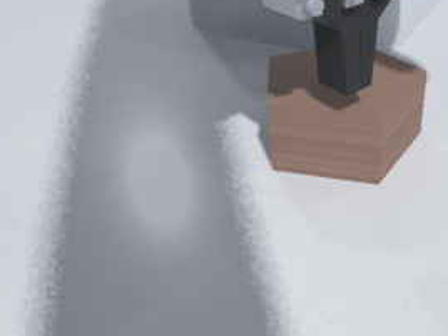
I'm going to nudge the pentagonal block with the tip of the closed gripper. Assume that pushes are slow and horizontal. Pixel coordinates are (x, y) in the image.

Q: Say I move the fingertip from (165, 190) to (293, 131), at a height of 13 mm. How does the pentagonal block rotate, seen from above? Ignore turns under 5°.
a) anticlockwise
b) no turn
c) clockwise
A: b
